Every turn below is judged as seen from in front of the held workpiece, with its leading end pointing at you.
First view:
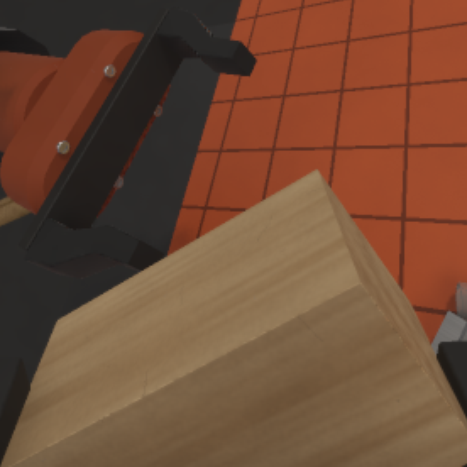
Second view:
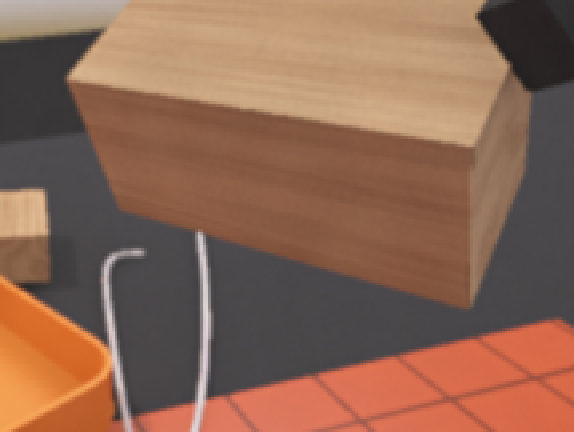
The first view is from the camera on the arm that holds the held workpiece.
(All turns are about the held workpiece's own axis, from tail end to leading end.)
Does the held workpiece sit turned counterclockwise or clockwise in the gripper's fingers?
clockwise
